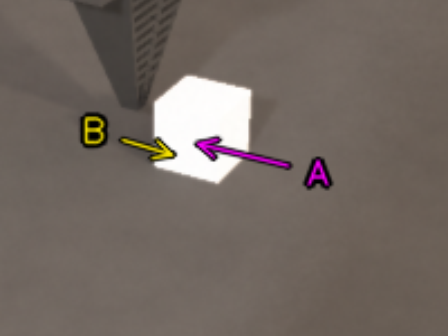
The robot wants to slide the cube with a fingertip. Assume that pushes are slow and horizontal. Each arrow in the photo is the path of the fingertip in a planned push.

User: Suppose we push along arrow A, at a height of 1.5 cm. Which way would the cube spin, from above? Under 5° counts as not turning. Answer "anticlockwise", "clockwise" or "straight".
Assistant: clockwise
